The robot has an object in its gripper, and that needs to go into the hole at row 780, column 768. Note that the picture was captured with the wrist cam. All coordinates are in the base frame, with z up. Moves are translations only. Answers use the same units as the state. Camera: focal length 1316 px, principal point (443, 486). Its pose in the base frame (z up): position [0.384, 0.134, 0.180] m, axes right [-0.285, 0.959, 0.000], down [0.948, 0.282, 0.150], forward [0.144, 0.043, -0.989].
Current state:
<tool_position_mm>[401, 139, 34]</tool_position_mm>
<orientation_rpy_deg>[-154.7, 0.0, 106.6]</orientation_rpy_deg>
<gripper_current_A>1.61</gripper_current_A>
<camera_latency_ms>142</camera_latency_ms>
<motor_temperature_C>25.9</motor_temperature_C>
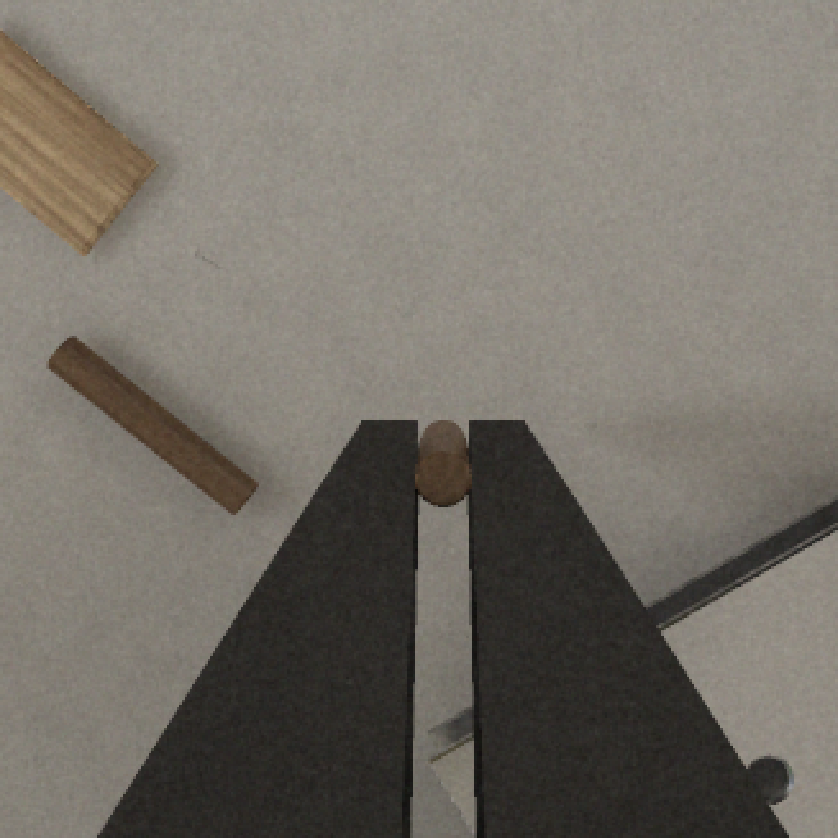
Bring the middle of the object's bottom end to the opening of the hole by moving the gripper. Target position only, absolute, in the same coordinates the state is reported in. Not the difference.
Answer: [433, 193, 28]
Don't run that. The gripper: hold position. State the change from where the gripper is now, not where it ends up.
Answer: [0, 0, 0]
